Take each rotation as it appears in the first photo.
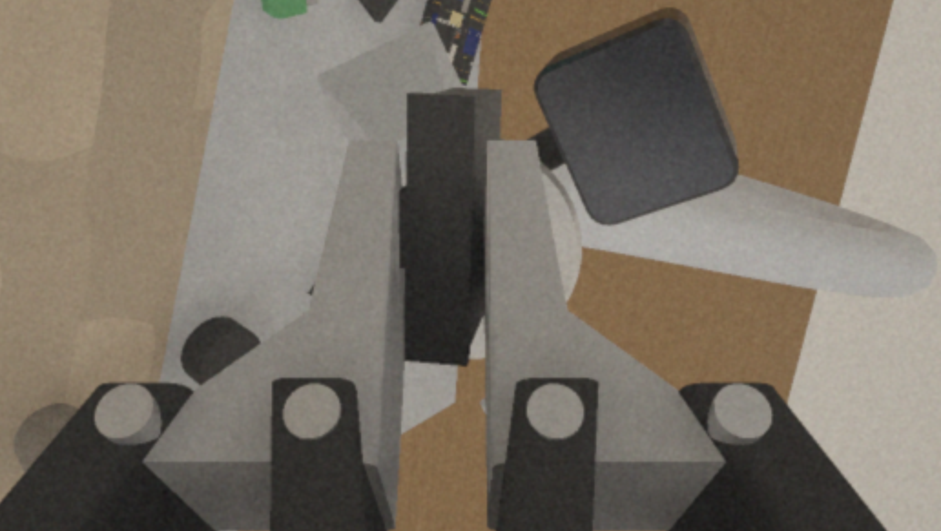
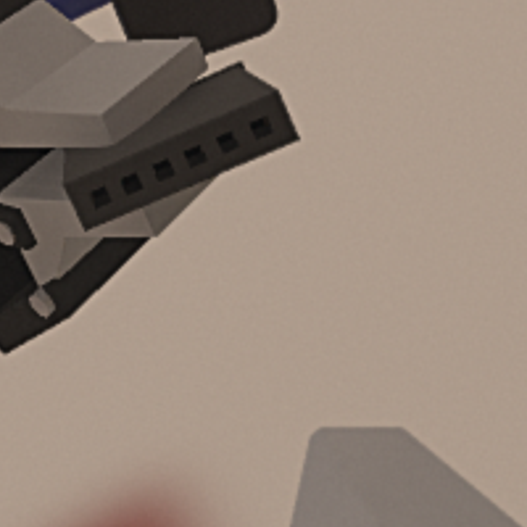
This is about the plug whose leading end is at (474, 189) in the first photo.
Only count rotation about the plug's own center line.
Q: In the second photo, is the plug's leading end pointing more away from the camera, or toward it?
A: toward

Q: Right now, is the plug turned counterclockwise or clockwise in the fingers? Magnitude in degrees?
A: 2 degrees clockwise

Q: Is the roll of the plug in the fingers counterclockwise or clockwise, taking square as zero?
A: clockwise
